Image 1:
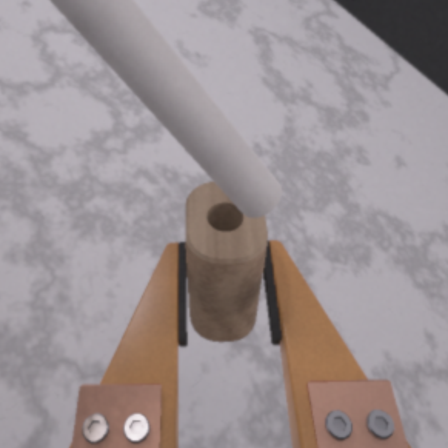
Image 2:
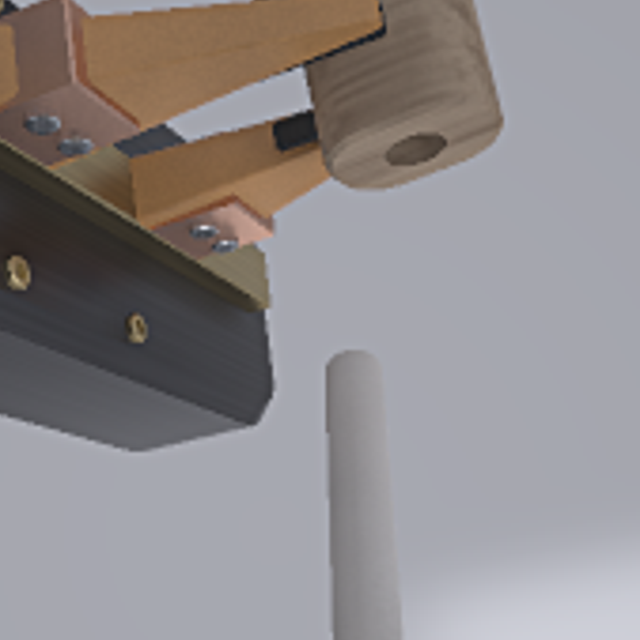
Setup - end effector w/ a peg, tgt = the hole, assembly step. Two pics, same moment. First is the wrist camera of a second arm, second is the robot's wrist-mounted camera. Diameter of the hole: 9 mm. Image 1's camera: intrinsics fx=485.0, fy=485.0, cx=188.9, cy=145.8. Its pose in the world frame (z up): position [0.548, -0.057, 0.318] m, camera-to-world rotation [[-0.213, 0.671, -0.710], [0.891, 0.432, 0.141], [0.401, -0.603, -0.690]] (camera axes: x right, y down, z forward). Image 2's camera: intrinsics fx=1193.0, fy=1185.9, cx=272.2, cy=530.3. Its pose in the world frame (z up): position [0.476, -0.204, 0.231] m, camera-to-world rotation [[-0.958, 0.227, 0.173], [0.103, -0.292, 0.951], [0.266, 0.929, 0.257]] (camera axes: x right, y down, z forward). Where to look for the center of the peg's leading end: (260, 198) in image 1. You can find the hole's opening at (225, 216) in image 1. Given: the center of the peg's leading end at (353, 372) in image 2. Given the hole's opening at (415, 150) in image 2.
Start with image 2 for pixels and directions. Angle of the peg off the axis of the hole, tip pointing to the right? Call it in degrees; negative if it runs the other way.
4
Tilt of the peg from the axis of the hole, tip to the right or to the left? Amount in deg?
4° right
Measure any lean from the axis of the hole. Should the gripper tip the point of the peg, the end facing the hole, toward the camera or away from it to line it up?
Toward the camera
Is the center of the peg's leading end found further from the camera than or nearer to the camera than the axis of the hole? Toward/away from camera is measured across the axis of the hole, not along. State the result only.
Further
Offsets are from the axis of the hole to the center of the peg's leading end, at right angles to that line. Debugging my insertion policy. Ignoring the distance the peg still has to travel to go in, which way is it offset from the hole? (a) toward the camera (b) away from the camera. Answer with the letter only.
b
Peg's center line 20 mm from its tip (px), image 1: (198, 124)
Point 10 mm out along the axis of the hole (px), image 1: (226, 189)
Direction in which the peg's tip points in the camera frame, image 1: [0.57, 0.64, 0.52]
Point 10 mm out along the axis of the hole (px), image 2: (430, 214)
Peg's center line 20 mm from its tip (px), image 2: (358, 467)
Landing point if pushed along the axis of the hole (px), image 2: (317, 203)
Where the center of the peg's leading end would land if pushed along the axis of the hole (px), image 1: (251, 279)
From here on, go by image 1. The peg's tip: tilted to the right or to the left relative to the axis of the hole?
Right
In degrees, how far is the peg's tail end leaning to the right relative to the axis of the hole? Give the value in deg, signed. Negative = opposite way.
-34
